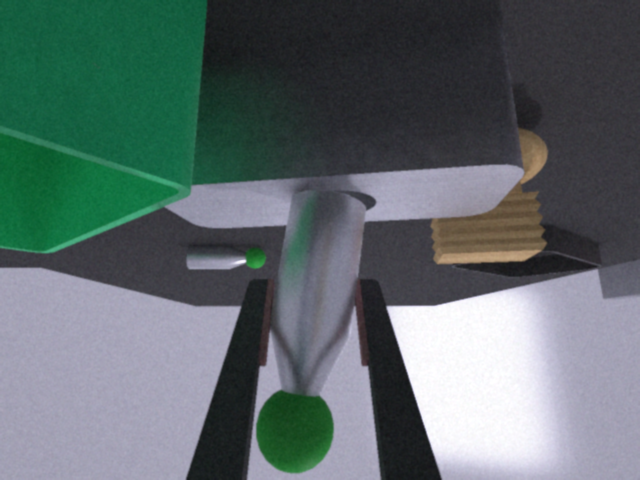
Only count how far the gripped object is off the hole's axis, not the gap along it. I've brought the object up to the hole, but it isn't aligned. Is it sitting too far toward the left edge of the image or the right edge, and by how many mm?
The left edge, 3.5 mm

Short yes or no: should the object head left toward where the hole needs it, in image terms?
No

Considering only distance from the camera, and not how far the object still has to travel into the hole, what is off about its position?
It is too close to the camera

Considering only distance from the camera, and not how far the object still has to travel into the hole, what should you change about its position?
Move it farther from the camera

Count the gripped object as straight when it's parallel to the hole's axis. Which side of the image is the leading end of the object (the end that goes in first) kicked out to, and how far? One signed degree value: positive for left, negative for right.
-9°
